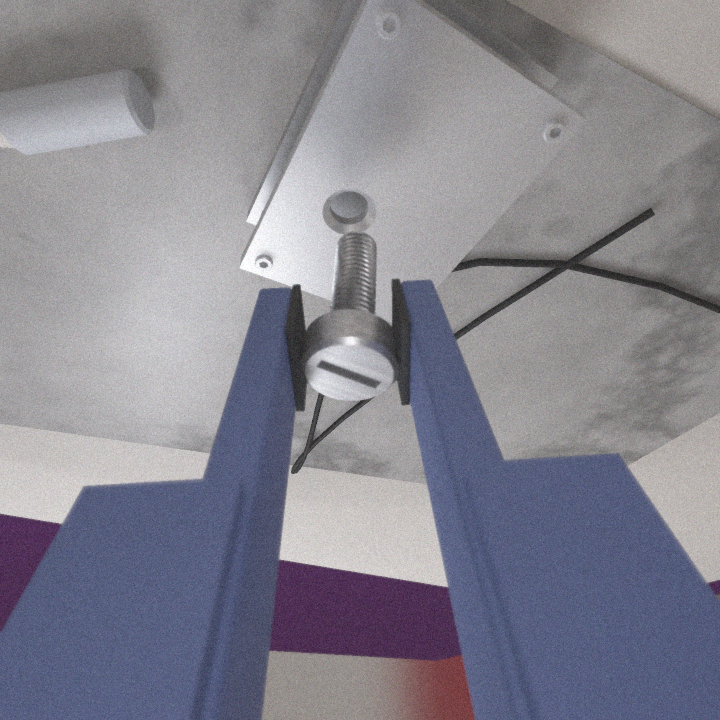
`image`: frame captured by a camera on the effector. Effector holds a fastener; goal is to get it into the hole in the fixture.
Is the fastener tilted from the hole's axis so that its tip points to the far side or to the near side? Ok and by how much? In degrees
2 degrees to the far side

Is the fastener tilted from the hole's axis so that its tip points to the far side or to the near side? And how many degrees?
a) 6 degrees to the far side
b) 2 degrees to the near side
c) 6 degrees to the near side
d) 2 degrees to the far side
d

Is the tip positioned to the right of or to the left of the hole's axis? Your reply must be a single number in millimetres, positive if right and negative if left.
1.2

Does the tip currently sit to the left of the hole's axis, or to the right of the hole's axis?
Right

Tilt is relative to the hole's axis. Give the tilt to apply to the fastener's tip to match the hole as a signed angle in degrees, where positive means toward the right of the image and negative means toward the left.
-5°

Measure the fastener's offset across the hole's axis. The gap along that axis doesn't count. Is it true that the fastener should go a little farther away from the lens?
Yes

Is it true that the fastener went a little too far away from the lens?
No

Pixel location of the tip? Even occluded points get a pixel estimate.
[356, 246]

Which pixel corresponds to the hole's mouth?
[349, 212]

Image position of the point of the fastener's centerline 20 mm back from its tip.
[353, 302]

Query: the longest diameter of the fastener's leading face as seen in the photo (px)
39

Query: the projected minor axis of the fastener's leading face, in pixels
32

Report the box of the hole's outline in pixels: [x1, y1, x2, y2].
[330, 195, 368, 228]

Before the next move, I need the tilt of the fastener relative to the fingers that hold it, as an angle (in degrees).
17

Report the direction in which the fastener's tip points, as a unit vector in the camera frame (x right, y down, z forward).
[0.03, -0.76, 0.65]

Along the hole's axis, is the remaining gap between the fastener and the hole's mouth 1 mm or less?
No

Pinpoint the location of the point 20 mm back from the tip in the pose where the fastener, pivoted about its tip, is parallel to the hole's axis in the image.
[361, 305]

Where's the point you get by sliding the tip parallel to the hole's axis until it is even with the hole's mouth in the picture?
[353, 204]
